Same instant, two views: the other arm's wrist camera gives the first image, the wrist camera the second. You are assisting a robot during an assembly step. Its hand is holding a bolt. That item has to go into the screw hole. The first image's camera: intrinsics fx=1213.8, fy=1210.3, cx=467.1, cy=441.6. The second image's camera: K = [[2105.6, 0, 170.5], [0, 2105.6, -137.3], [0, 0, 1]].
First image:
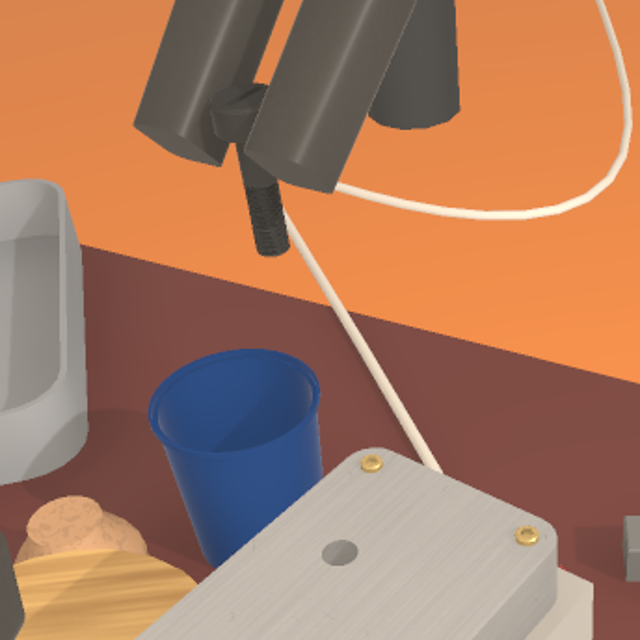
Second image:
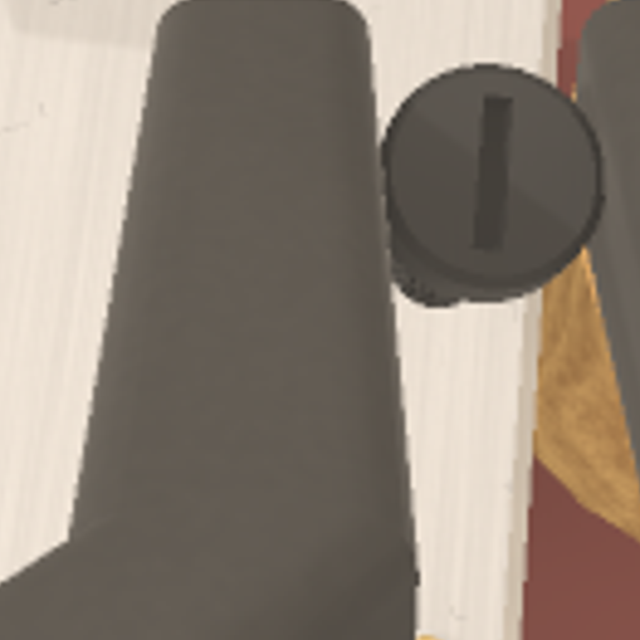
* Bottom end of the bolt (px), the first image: (273, 249)
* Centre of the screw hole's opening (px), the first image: (339, 552)
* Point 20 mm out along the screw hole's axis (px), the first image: (325, 468)
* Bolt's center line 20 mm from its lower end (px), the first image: (248, 120)
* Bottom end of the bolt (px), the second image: (435, 261)
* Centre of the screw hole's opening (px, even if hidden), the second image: (321, 366)
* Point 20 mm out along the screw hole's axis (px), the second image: (330, 334)
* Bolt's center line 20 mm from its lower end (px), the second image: (482, 188)
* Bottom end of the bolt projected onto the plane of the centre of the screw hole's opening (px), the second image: (370, 381)
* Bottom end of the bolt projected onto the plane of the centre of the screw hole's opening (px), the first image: (325, 541)

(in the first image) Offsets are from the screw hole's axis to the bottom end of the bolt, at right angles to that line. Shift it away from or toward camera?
Toward

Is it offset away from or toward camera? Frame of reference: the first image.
Away

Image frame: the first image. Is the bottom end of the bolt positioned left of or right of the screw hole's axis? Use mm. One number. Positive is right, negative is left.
-2

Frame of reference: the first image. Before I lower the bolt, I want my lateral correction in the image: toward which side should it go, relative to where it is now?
The right.

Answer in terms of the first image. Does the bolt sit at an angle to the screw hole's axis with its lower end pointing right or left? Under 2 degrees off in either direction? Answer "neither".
neither
